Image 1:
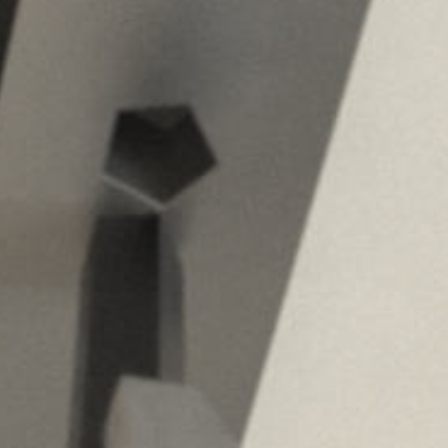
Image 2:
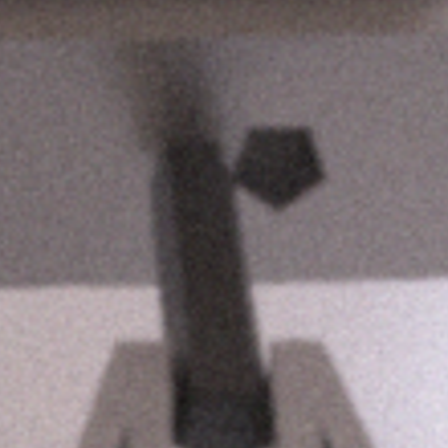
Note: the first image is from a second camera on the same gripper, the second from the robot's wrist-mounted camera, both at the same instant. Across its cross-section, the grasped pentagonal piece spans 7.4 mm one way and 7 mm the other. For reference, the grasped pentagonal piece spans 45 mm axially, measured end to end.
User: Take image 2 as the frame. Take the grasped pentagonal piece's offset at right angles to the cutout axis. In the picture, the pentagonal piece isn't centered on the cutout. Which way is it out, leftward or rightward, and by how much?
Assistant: Leftward, 8 mm
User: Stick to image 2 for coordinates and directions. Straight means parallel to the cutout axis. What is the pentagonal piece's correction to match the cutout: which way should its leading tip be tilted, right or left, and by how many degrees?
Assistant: Right, 2 degrees
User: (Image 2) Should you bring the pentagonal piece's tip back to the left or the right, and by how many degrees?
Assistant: The right, 2°
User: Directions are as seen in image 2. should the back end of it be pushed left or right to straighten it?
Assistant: left
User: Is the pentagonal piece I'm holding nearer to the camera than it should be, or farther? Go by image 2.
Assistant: It's nearer than it should be.
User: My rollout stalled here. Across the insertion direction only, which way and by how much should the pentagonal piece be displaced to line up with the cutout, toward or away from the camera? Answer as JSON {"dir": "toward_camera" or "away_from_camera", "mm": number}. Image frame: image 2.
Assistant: {"dir": "away_from_camera", "mm": 1}
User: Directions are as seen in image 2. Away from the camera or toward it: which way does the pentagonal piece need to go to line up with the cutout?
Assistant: away
